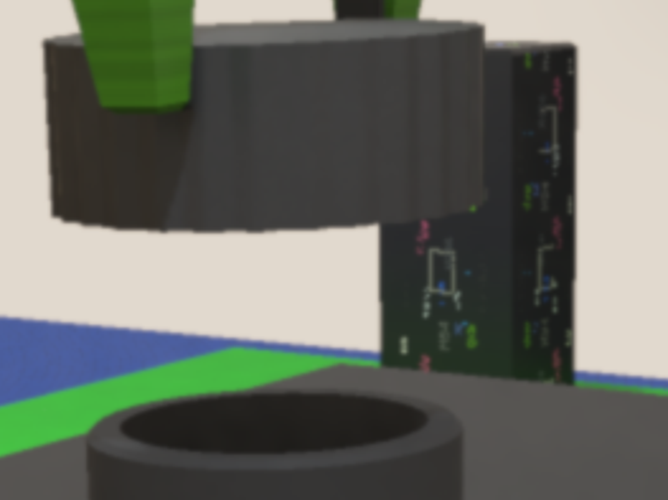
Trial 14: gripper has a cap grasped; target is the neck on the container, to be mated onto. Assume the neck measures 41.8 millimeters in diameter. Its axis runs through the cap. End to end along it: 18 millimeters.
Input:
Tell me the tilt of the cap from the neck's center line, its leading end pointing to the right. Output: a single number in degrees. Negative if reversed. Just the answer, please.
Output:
0.0

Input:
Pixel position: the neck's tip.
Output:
(273, 421)

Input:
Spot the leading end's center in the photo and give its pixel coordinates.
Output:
(267, 205)

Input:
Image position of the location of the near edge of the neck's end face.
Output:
(274, 459)

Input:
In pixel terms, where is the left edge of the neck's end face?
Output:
(93, 426)

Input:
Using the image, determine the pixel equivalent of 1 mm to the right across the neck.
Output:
9.0

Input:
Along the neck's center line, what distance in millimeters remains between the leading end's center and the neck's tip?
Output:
23.7 mm

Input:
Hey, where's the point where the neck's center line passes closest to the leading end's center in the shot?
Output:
(268, 205)

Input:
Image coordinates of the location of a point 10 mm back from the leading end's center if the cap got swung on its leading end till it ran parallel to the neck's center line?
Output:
(264, 111)

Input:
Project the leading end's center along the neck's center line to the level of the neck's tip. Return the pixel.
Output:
(272, 421)
